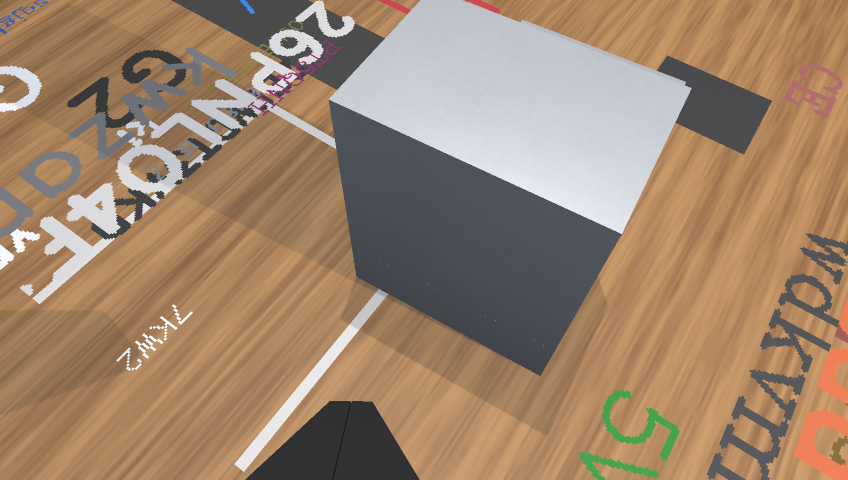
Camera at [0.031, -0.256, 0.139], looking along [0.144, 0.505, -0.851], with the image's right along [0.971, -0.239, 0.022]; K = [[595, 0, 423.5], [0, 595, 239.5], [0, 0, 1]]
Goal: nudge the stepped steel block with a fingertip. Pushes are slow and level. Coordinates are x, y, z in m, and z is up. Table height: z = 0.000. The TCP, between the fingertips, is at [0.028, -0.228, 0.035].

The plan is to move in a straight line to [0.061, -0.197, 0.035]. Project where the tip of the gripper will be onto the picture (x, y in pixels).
[484, 237]

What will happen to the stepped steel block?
It slides along with almost no turn.
